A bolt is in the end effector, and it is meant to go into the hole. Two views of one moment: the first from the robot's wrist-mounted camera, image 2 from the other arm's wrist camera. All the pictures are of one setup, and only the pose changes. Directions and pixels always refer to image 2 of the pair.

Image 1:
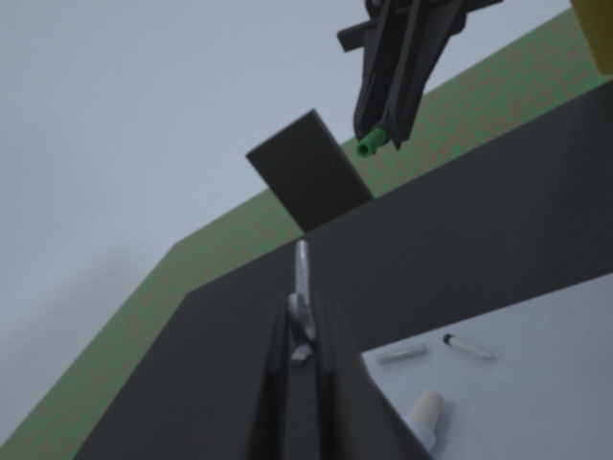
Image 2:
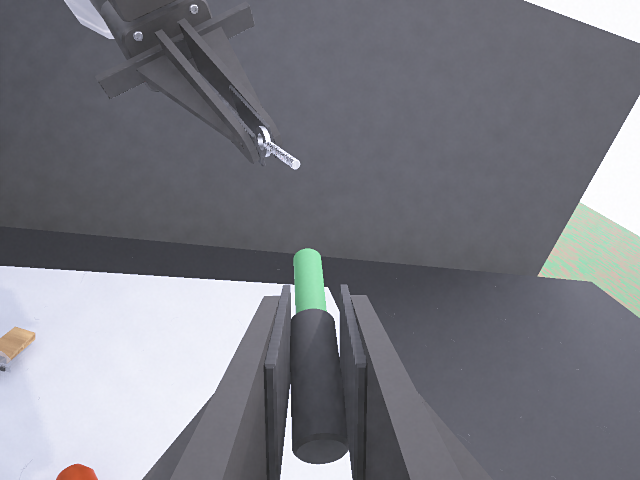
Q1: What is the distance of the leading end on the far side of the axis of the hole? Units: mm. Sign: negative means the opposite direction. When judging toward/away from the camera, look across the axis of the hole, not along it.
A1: 9.7
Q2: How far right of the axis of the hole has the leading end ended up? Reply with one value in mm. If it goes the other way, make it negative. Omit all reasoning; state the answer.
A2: -1.5
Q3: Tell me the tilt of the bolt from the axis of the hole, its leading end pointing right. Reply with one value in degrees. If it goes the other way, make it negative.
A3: 24

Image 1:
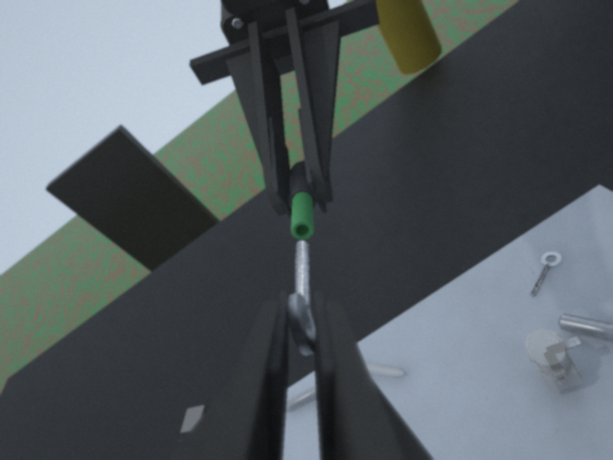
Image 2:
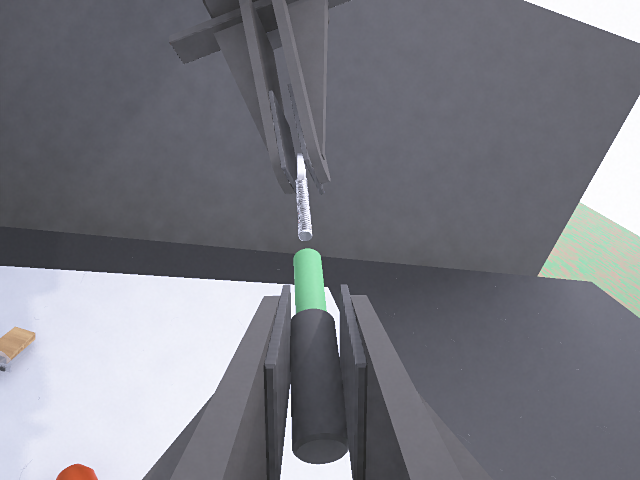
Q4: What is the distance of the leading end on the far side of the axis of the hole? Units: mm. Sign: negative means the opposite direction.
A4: 0.0
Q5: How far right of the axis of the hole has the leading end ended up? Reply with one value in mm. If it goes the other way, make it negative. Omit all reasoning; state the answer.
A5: 0.0
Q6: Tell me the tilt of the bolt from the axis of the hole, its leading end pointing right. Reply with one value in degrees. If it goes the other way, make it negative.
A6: 0
